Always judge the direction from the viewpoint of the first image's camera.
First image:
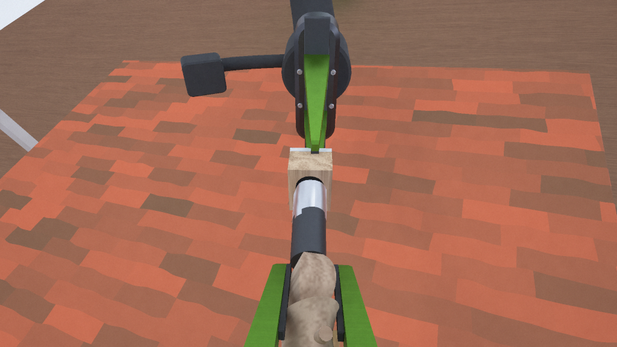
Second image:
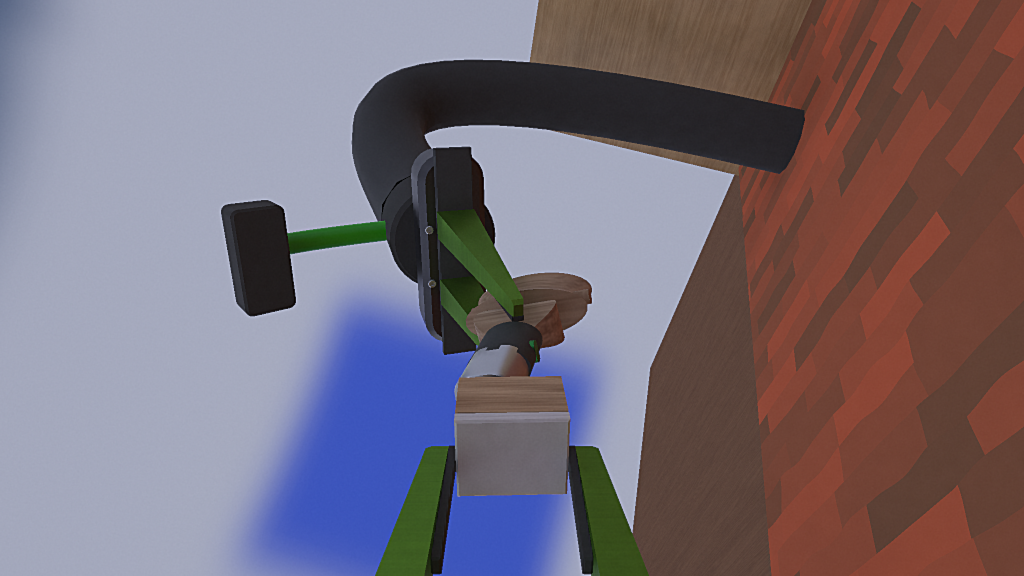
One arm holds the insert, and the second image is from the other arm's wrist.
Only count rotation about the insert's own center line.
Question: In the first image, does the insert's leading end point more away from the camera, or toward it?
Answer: Away
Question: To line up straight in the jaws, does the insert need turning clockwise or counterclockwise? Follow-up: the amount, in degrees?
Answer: Counterclockwise, 15°
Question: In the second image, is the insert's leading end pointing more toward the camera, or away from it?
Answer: Toward
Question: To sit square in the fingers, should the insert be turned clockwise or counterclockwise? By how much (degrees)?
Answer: Counterclockwise, 15°
